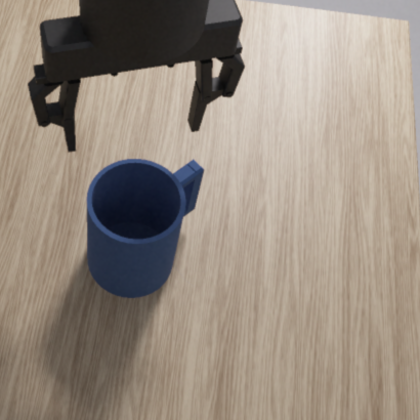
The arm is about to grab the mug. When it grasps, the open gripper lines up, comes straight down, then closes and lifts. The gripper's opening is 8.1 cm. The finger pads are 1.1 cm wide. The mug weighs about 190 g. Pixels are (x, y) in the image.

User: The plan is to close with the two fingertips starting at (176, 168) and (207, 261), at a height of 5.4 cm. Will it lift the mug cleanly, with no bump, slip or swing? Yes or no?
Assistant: Yes
